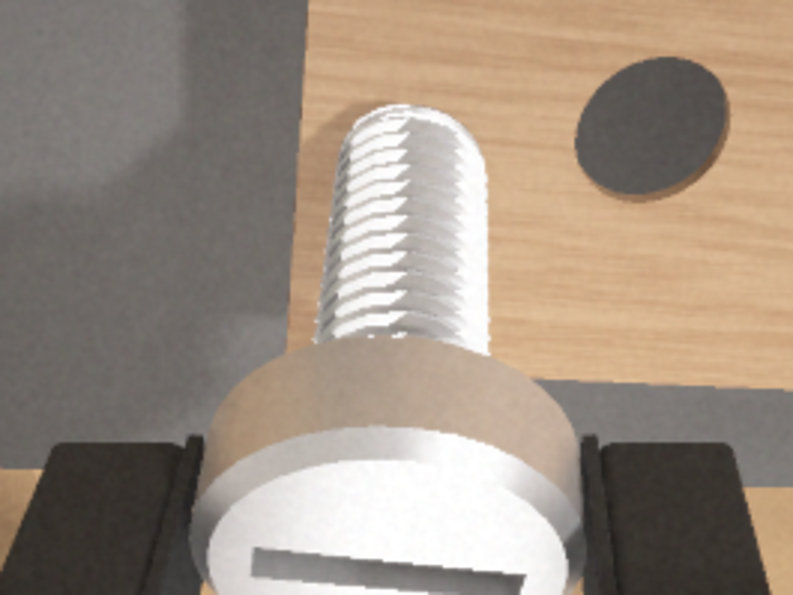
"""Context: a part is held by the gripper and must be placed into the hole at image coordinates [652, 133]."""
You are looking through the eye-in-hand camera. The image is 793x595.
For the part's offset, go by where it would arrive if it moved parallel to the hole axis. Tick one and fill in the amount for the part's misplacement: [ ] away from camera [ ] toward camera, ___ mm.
Toward camera, 9.0 mm
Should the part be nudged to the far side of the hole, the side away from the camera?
Yes
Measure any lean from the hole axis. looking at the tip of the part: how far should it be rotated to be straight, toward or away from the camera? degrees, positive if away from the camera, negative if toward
+2°
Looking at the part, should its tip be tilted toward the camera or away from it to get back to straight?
away
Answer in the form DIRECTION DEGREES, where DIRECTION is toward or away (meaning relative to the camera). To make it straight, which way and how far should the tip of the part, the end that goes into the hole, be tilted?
away 2
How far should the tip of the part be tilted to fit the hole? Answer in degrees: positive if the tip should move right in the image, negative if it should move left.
-9°
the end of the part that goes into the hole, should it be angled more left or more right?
left
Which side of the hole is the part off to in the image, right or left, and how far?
Left, 25.6 mm
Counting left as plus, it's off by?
25.6 mm
